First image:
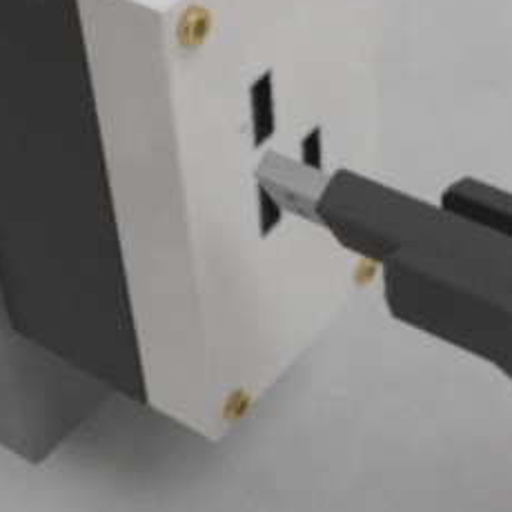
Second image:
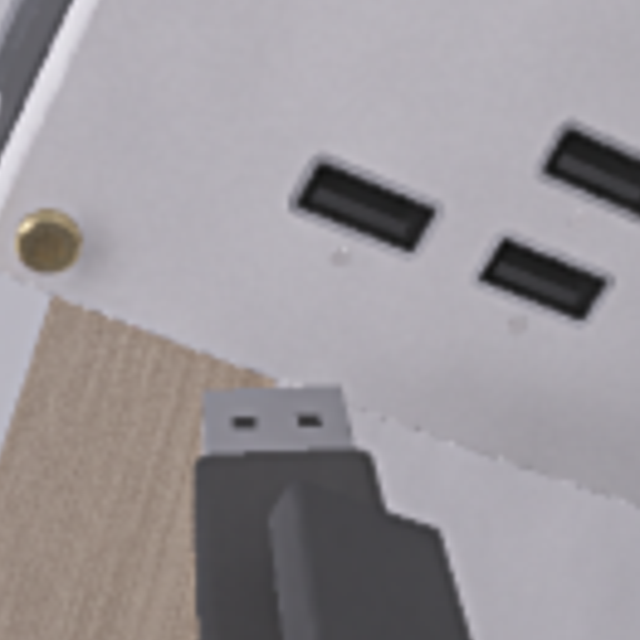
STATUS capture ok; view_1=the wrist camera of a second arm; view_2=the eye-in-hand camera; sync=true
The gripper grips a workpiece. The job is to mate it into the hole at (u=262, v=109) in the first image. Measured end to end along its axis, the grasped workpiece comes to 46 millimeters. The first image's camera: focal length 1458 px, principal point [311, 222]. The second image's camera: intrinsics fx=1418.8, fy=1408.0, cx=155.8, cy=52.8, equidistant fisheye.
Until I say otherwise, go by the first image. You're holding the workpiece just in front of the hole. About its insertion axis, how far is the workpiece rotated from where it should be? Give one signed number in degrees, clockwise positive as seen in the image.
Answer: -26°

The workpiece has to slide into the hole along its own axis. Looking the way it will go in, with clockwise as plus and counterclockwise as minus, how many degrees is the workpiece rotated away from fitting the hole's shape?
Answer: -26°

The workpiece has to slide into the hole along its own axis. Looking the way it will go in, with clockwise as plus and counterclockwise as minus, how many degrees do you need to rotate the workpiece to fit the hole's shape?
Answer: +26°

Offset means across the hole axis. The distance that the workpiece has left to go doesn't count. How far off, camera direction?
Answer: 13 mm too close to the camera.

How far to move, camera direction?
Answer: 13 mm away from the camera.

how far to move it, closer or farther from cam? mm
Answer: farther, 13 mm

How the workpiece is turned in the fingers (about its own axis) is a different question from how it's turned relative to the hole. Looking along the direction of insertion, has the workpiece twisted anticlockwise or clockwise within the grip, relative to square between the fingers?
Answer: anticlockwise

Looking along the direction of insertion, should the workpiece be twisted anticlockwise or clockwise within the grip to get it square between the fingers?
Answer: clockwise

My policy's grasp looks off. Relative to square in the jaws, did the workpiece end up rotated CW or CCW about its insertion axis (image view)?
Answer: CCW

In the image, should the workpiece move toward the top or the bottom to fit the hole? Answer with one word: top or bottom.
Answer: top

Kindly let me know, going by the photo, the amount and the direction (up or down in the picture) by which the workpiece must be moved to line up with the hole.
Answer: Up, 9 mm
